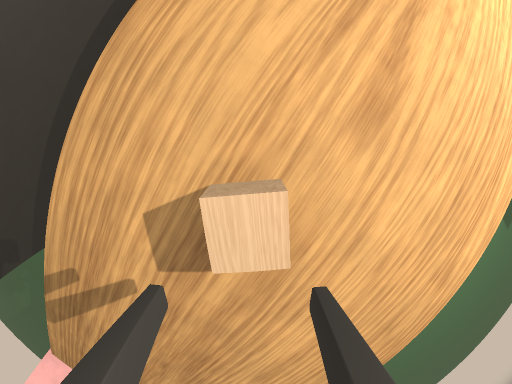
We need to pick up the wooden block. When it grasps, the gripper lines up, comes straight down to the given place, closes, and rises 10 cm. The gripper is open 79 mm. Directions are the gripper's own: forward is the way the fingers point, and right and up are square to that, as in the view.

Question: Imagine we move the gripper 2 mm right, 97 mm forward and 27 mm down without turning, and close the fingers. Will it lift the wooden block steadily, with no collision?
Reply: Yes.
